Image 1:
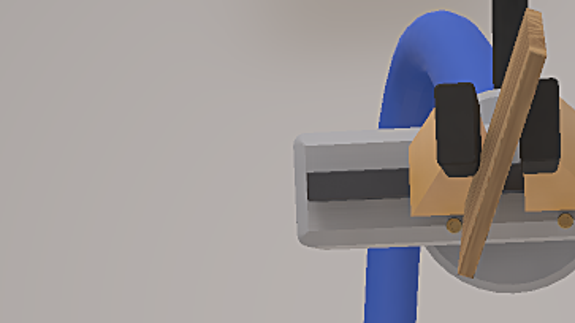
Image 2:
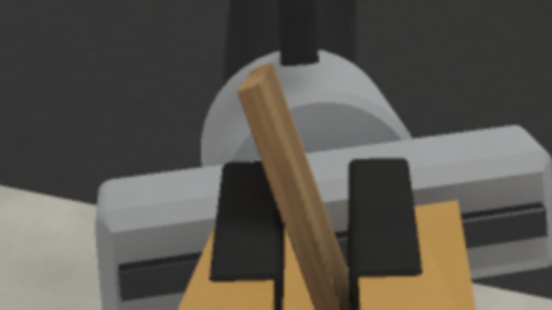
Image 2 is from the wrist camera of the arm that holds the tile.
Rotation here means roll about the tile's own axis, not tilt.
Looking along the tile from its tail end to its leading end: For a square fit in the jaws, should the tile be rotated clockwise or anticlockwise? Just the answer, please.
clockwise

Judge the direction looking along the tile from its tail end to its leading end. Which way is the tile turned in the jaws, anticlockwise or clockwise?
anticlockwise

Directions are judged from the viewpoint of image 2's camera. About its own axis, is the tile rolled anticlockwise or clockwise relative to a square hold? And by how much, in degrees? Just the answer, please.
anticlockwise, 20°
